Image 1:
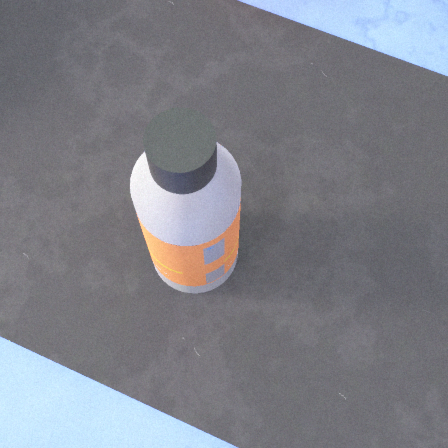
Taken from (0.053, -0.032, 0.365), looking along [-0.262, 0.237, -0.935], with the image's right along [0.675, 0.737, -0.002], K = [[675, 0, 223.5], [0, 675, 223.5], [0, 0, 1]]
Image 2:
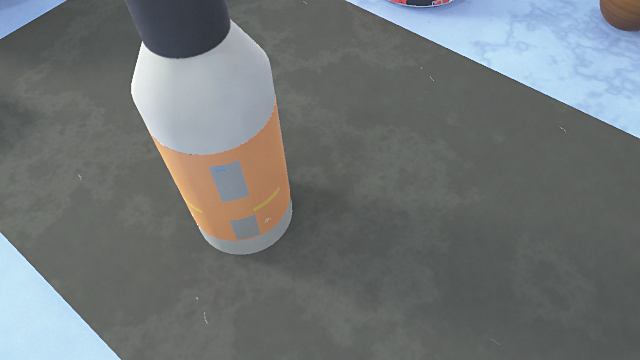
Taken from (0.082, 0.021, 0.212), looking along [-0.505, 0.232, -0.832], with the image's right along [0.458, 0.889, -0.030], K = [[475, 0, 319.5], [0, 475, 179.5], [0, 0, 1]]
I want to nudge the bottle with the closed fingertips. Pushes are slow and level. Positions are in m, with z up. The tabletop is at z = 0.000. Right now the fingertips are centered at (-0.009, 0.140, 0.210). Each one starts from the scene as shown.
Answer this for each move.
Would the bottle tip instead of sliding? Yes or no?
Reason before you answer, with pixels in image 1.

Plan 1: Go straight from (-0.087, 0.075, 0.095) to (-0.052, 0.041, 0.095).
Center of mass: (189, 214)
Path: (191, 74) to (186, 169)
The push is 0.095 m up, and the edge of the base is 0.024 m past the center of mass.
Tipping takes table friction over about 0.3, and most tables have more.
Answer: Yes

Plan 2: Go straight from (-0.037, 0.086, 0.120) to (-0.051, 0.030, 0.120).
Center of mass: (189, 214)
Path: (287, 101) to (163, 162)
The push is 0.120 m up, and the edge of the base is 0.024 m past the center of mass.
Tipping takes table friction over about 0.2, and most tables have more.
Answer: Yes
